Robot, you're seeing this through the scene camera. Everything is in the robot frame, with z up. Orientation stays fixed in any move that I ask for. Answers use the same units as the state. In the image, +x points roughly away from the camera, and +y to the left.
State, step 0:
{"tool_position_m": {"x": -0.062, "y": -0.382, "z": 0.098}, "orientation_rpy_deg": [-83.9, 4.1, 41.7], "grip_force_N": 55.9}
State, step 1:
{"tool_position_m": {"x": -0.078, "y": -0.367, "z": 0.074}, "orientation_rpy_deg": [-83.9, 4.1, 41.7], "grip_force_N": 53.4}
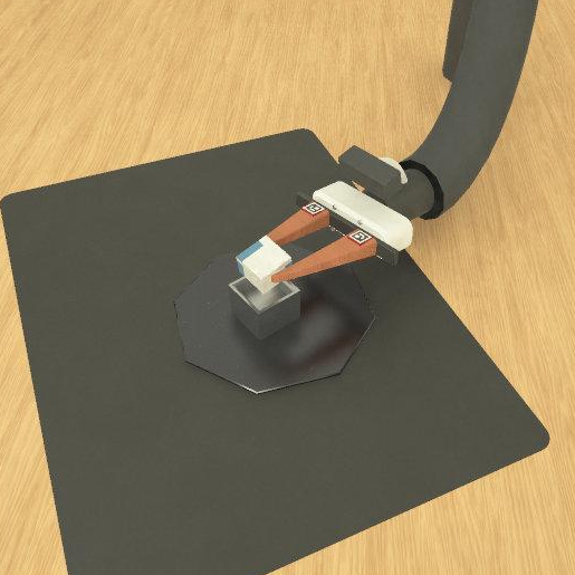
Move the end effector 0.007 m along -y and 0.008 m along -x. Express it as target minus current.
{"x": -0.008, "y": -0.007, "z": 0.000}
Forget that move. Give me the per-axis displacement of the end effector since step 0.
{"x": -0.016, "y": 0.015, "z": -0.024}
